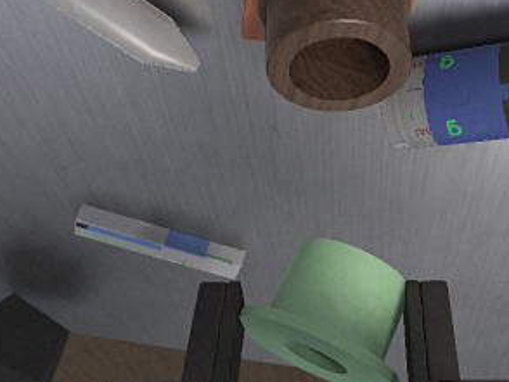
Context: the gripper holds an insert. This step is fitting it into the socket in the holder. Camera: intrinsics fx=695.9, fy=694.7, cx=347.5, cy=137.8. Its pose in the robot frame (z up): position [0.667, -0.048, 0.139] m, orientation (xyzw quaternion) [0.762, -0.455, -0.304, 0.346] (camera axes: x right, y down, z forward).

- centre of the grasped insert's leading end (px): (354, 269)
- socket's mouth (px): (339, 70)
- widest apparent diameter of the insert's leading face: 120 px
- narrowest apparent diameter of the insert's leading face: 39 px
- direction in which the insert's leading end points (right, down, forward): [0.40, -0.79, 0.47]
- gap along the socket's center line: 49.0 mm
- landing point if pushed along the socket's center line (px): (339, 70)
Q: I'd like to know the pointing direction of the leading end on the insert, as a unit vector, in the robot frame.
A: [0.17, -0.21, -0.96]
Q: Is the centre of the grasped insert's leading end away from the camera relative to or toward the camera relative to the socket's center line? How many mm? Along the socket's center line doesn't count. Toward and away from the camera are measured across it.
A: 0.0 mm
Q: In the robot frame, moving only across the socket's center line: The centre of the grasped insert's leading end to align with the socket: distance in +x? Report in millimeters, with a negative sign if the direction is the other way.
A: 0.0
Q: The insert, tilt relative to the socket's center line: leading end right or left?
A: right
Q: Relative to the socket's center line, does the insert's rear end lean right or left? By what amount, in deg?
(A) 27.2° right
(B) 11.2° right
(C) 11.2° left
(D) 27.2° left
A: D
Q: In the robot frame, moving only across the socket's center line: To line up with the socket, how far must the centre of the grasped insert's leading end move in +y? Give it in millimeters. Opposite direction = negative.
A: 0.0
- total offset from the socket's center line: 0.0 mm
